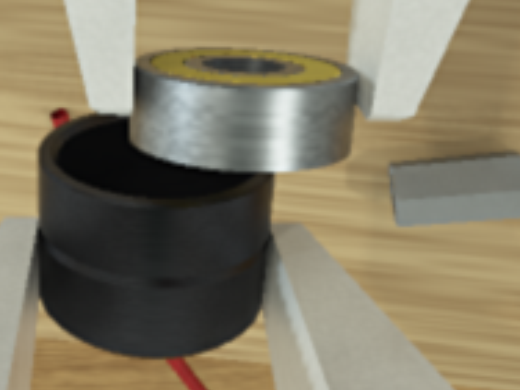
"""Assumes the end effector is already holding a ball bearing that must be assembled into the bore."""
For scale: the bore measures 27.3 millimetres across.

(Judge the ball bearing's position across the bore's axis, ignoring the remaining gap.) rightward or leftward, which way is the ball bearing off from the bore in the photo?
rightward
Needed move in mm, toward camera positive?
-10.7 mm
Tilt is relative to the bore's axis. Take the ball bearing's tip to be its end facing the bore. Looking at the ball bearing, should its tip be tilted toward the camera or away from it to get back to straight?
away
